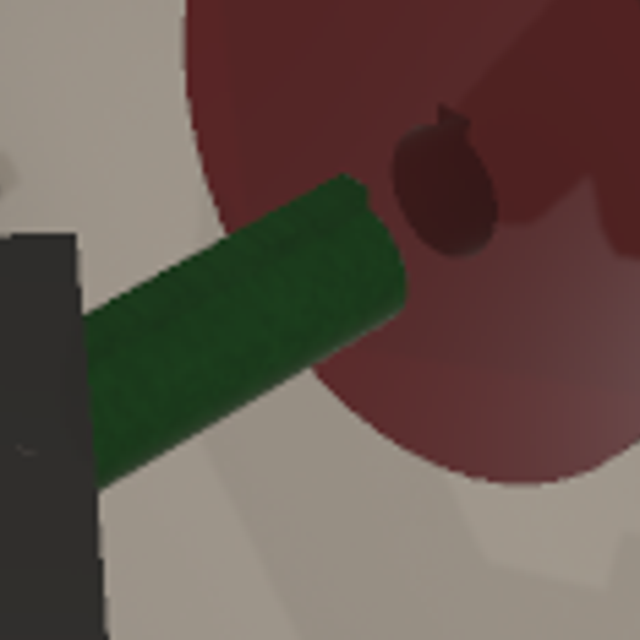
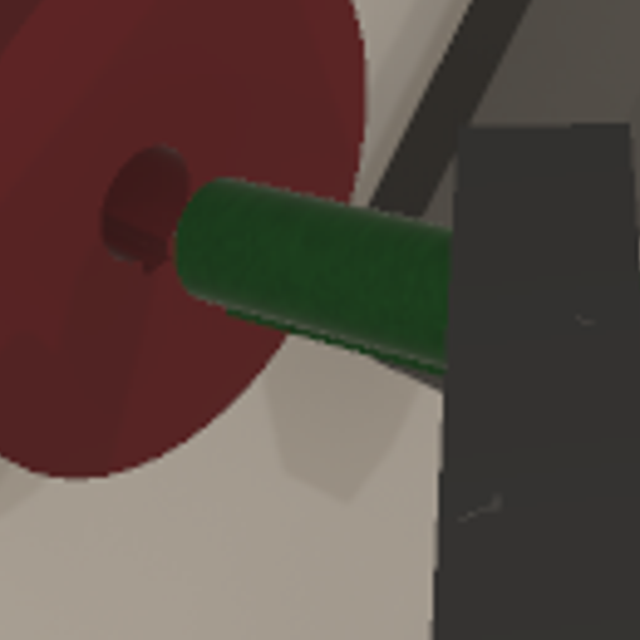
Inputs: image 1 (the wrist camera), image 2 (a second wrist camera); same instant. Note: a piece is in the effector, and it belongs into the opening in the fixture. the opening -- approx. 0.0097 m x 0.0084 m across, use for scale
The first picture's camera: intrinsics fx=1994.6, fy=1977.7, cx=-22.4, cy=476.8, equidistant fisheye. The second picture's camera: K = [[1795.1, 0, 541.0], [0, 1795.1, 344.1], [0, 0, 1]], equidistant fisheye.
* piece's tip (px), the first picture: (363, 252)
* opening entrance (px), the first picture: (443, 191)
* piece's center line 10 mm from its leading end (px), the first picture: (224, 331)
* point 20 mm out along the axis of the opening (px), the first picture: (185, 309)
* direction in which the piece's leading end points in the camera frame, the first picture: [0.83, -0.48, 0.30]
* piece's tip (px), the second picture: (214, 238)
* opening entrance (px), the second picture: (145, 204)
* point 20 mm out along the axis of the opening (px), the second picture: (372, 312)
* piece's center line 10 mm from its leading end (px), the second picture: (332, 268)
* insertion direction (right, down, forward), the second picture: [-0.81, -0.37, 0.45]
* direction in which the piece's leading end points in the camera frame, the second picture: [-0.83, -0.22, 0.51]
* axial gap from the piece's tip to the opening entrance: 7 mm
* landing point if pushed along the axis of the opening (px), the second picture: (134, 200)
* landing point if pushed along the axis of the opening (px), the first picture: (452, 210)
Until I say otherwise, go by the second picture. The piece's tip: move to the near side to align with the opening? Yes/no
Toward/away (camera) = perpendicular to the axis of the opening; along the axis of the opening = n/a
no
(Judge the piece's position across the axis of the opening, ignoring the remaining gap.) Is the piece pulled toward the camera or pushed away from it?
pulled
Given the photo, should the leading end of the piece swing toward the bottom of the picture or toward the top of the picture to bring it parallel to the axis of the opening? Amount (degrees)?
8 deg up
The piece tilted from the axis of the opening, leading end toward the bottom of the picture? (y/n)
yes
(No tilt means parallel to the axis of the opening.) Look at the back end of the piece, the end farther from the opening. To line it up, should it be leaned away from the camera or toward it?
Away
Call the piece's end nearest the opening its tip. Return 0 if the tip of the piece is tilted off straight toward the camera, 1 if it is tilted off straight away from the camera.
1
